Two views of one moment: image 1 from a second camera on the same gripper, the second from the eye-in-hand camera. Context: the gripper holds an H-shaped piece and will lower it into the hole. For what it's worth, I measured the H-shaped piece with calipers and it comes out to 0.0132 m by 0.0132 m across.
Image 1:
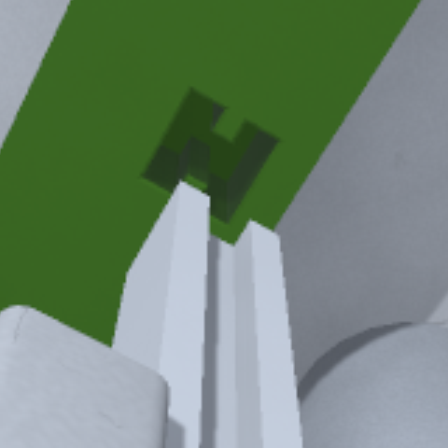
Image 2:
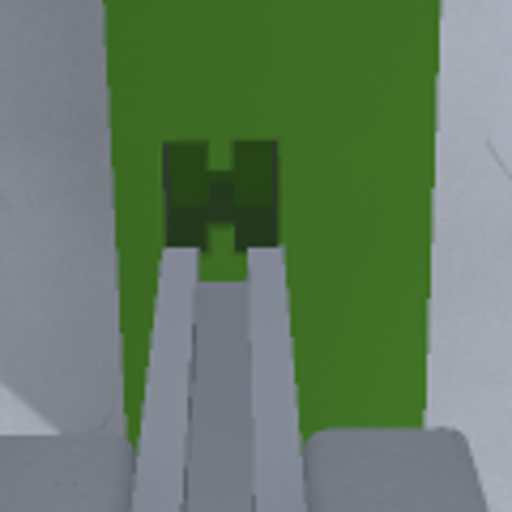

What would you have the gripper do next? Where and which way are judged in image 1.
Shift the H-shaped piece 0.7 mm away from the camera. Then push it straight in.
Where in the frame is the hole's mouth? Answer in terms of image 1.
(209, 160)
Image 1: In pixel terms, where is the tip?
(201, 254)
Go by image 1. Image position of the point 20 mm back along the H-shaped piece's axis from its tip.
(198, 327)
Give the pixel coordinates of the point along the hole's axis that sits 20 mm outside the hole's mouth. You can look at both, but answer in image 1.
(207, 205)
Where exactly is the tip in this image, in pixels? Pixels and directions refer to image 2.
(224, 304)
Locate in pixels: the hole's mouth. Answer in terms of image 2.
(220, 199)
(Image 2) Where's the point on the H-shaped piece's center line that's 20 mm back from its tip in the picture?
(223, 373)
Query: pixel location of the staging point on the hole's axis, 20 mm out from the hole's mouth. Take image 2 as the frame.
(218, 246)
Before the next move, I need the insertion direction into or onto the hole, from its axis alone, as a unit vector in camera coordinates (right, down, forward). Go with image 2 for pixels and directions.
[0.01, -0.45, 0.89]
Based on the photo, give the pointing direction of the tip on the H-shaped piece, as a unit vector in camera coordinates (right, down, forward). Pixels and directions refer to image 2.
[0.01, -0.45, 0.89]
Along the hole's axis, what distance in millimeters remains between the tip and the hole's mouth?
39.4 mm
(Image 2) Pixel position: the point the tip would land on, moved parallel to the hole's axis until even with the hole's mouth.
(225, 201)
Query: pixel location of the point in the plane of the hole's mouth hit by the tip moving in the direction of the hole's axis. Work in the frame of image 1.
(207, 155)
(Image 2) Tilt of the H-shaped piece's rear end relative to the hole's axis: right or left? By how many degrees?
0 degrees
